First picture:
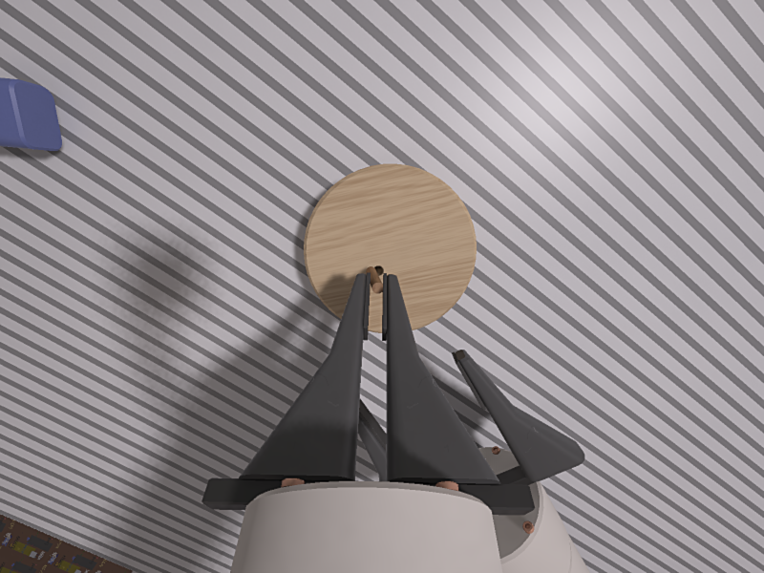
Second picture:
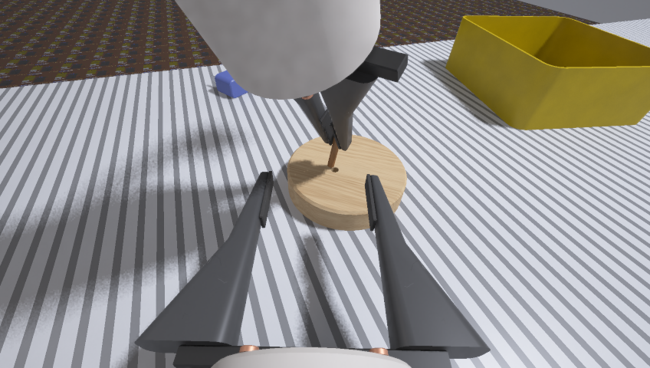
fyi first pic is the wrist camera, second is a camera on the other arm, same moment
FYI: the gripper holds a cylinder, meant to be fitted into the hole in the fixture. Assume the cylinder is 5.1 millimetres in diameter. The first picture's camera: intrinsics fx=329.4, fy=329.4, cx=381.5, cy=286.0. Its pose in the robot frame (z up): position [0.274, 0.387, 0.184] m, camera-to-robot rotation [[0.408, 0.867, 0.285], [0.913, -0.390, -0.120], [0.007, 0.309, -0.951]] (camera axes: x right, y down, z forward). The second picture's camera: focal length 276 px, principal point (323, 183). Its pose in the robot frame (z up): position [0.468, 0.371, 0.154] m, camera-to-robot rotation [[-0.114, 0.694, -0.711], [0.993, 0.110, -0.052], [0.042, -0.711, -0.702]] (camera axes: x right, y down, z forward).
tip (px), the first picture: (370, 271)
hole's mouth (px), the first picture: (378, 270)
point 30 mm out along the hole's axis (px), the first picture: (377, 289)
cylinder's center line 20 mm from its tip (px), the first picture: (375, 281)
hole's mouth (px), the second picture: (334, 169)
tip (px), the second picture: (330, 165)
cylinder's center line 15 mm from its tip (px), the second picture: (334, 149)
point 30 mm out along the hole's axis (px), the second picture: (337, 135)
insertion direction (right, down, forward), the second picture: [-0.04, 0.71, 0.70]
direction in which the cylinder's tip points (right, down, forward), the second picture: [-0.16, 0.67, 0.72]
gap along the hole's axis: 2 mm
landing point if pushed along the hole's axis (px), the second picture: (330, 167)
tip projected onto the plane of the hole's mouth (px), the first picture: (371, 270)
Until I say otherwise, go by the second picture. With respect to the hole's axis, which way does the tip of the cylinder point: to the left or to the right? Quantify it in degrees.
7° left
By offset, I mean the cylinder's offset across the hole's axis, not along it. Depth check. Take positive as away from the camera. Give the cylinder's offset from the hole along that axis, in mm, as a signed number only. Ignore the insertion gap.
+2
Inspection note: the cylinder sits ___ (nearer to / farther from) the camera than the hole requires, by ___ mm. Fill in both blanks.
Farther from, 2 mm
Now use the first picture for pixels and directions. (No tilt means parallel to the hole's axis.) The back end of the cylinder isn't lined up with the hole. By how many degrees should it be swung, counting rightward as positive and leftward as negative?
-7°
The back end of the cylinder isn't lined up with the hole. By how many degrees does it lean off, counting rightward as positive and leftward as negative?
+7°
